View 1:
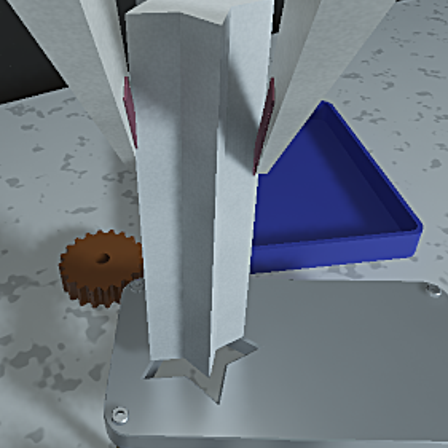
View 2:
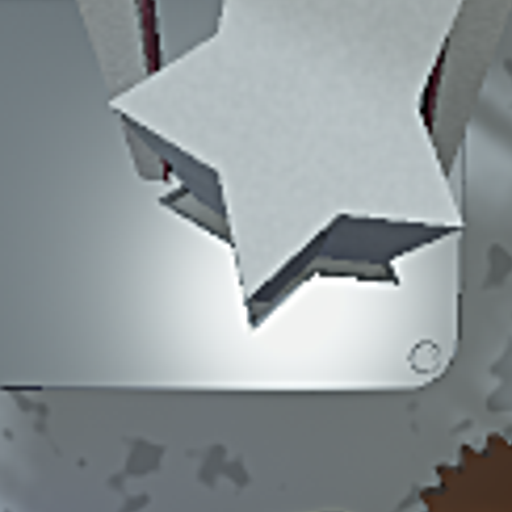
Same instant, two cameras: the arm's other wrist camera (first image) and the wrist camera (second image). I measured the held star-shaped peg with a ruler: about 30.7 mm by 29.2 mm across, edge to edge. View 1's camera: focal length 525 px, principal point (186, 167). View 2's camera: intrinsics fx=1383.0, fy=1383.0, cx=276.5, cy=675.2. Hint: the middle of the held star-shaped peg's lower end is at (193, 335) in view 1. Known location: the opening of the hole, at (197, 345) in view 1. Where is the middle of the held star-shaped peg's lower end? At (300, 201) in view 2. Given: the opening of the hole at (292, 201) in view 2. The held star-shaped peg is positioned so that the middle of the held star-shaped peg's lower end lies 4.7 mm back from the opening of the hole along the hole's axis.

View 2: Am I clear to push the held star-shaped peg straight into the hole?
Yes. It's lined up and straight, so slide it straight in.
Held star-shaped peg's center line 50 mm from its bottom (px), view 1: (193, 218)
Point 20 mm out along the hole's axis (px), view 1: (197, 304)
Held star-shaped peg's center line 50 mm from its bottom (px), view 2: (302, 171)
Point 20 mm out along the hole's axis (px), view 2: (292, 191)
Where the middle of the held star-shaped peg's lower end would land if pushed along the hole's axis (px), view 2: (300, 203)
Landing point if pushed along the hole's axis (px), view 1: (193, 344)
